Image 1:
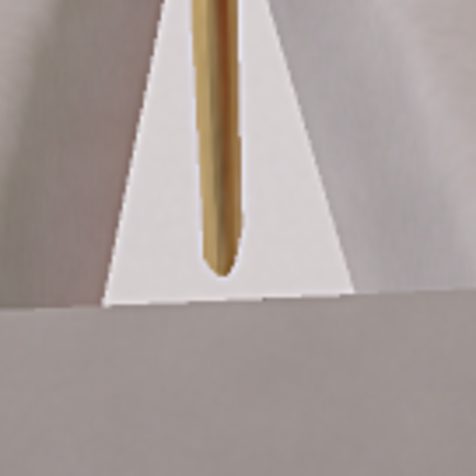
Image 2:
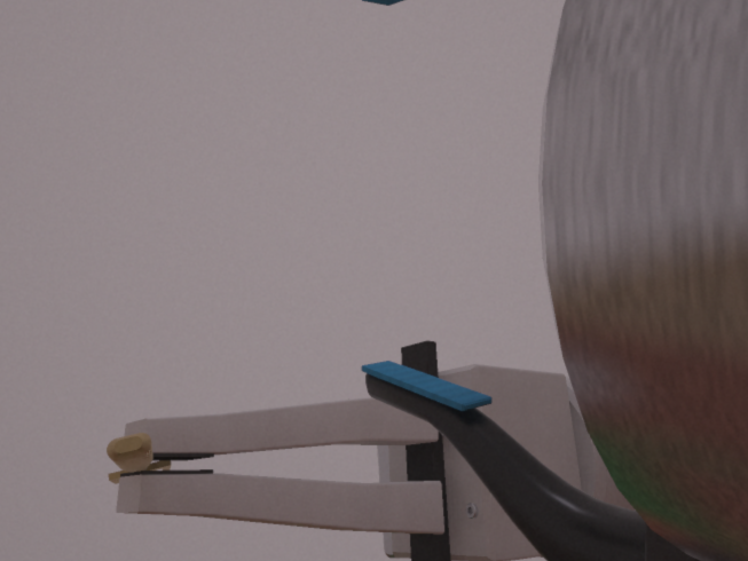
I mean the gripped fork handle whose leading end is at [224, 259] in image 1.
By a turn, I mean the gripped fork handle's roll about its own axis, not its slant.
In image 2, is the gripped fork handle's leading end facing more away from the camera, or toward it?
Toward

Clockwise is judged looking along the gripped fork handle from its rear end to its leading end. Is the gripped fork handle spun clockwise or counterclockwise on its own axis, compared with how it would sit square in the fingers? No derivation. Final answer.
Clockwise

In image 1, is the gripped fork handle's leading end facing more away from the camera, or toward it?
Away

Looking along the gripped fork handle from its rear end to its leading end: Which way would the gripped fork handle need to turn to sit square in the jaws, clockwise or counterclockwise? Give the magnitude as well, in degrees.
Counterclockwise, 12°

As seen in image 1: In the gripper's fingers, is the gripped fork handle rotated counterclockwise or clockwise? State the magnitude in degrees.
Clockwise, 12°

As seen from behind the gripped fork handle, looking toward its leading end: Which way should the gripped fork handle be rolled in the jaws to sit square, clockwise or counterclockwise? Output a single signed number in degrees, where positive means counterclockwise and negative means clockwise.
+12
